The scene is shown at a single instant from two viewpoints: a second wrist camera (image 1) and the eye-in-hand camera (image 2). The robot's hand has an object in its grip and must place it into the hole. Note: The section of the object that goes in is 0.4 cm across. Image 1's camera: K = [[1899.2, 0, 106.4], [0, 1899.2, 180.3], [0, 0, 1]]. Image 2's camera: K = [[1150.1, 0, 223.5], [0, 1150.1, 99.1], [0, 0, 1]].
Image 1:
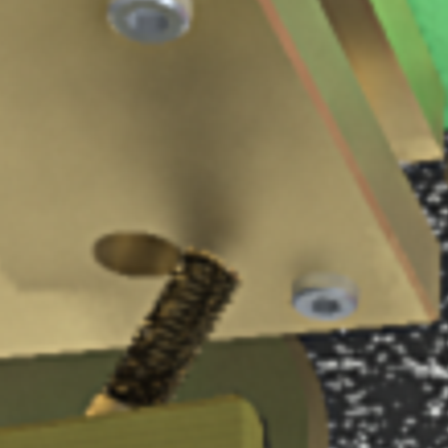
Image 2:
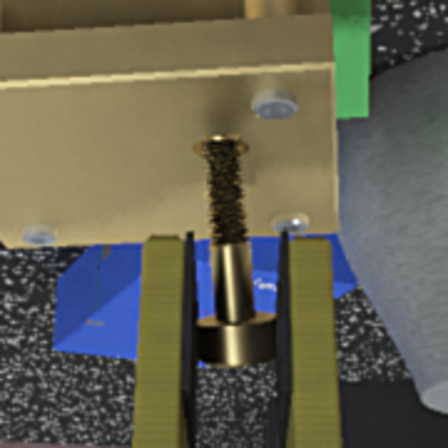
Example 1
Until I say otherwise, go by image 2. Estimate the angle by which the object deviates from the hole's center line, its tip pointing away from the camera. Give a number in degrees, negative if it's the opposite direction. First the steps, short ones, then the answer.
If it were straight, the object would be seen about 64° from end-on
It's seen about 91° from end-on
Its tail end leans 91 - 64 = 27° further from the camera, so its tip points nearer to the camera
Answer: -27
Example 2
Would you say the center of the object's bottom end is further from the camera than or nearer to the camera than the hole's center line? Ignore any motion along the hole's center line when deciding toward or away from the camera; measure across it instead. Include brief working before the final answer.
Image 2: tip at [221, 136], hole at [220, 148]
Image 1: tip at [214, 266], hole at [137, 255]
Let g be the gap along the axis, d the offset away from image 2's camera, and s the offset to the right in image 2
s ≈ 0.0 mm
In image 2 it looks -1.2 mm out along the axis: 0.9 g + 0.43 d = -1.2
In image 1 it looks 4.5 mm across the axis (right is positive): -0.94 d + 0.34 s = 4.5
Solving: g = 1.0 mm, d = -4.8 mm
Answer: Nearer
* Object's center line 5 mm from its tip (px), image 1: [171, 338]
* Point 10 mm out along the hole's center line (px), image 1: [118, 408]
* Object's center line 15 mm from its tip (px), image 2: [233, 295]
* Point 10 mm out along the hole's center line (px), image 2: [221, 244]
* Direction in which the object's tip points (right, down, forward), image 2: [-0.08, -1.00, 0.02]
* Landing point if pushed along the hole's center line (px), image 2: [220, 127]
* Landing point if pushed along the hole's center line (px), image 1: [215, 251]
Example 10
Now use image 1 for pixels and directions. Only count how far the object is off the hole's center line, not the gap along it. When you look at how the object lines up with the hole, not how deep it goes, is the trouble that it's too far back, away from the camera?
No
